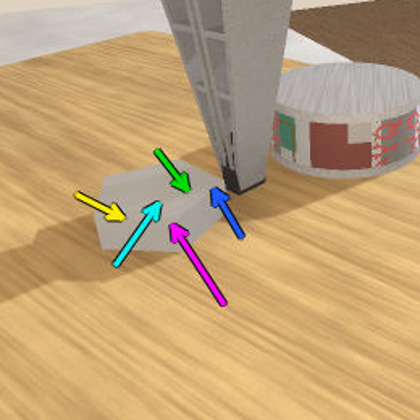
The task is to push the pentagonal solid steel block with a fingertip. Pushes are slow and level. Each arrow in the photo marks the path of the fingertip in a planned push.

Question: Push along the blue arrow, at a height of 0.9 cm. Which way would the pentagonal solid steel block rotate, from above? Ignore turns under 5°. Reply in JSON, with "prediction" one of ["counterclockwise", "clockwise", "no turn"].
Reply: {"prediction": "counterclockwise"}

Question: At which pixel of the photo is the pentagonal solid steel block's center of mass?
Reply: (159, 204)

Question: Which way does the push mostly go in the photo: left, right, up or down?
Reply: up

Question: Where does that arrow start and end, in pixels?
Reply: From (241, 236) to (214, 190)
